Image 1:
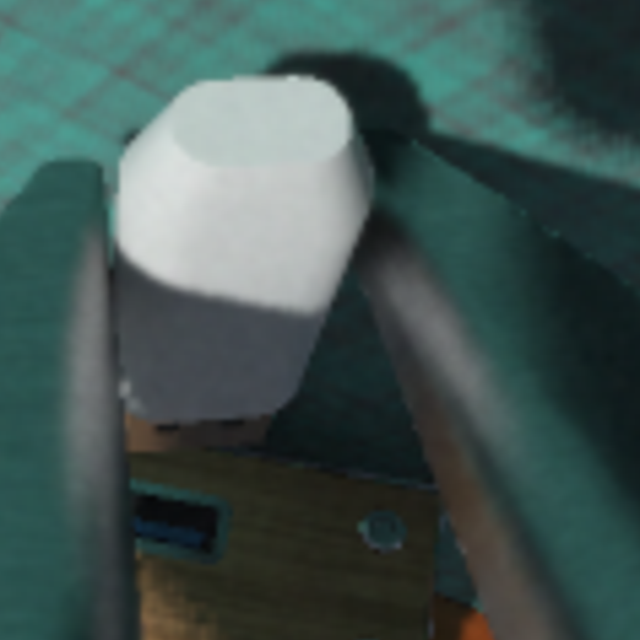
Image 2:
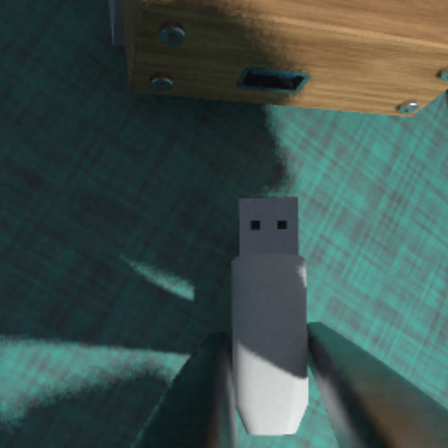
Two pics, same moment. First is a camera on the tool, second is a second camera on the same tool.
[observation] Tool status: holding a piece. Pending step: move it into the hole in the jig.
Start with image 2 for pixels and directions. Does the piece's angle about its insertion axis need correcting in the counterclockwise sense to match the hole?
No.

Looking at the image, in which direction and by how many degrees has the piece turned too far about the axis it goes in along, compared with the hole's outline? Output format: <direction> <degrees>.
counterclockwise 18

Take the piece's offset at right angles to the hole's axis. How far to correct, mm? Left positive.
-3.6 mm

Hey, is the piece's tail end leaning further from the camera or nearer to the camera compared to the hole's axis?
nearer

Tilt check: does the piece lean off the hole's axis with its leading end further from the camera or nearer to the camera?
further

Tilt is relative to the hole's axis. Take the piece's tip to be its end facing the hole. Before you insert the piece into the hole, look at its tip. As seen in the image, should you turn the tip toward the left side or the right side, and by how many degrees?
The left side, 5 degrees

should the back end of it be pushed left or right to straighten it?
right
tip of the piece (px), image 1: [190, 424]
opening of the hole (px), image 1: [157, 519]
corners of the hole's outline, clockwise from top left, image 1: [103, 485], [221, 508], [212, 553], [93, 529]
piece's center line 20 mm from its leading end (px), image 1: [213, 326]
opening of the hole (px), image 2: [273, 80]
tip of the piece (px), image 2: [267, 200]
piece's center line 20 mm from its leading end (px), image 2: [269, 298]
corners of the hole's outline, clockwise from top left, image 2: [248, 69], [305, 76], [295, 90], [241, 84]
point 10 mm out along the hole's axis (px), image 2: [278, 129]
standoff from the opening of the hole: 24.0 mm
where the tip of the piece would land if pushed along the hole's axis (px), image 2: [255, 83]
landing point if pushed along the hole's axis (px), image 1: [192, 513]

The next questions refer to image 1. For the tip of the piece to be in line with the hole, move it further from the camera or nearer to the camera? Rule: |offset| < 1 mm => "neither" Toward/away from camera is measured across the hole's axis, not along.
neither
